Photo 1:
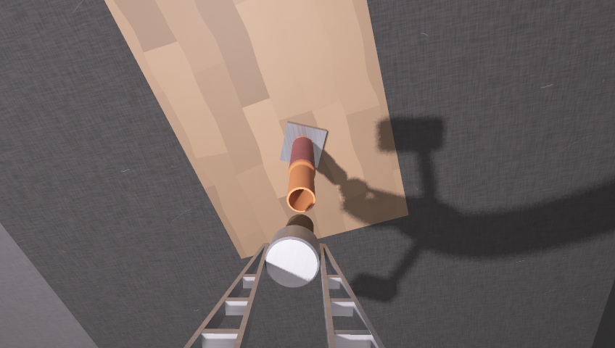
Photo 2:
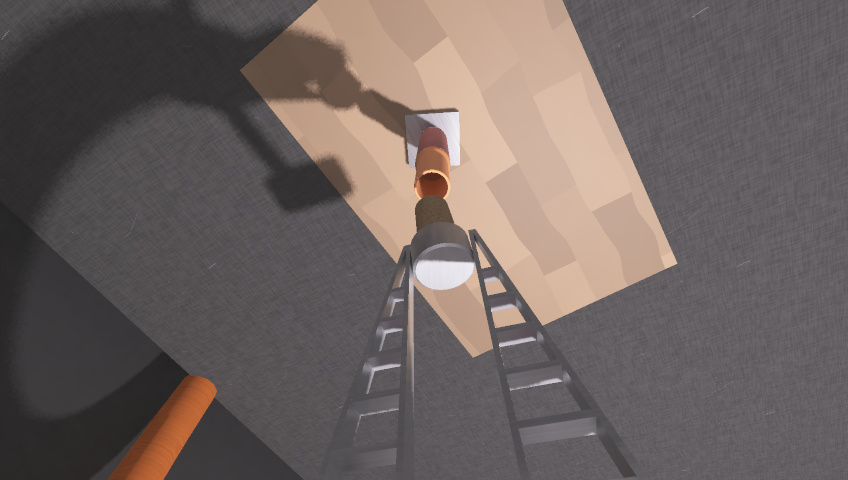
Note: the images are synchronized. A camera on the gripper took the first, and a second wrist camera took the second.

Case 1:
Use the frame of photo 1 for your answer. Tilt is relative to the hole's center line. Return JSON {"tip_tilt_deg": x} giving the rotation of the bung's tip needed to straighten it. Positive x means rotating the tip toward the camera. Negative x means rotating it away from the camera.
{"tip_tilt_deg": 13}
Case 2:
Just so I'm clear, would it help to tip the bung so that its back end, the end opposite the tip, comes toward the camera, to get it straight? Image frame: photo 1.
No
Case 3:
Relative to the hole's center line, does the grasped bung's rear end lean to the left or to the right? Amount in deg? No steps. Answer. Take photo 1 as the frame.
5 degrees left
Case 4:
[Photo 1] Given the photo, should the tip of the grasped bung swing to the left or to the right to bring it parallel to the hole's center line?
Left
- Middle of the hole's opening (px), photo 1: (301, 200)
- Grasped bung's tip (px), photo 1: (300, 227)
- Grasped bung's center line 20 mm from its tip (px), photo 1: (296, 240)
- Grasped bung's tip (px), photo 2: (431, 209)
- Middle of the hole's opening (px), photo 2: (432, 187)
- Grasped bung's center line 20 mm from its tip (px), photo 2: (436, 233)
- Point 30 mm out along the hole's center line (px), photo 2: (431, 206)
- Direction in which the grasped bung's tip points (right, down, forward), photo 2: [-0.10, -0.61, 0.79]
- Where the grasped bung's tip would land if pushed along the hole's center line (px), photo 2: (432, 187)
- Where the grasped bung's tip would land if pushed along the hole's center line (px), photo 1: (301, 200)
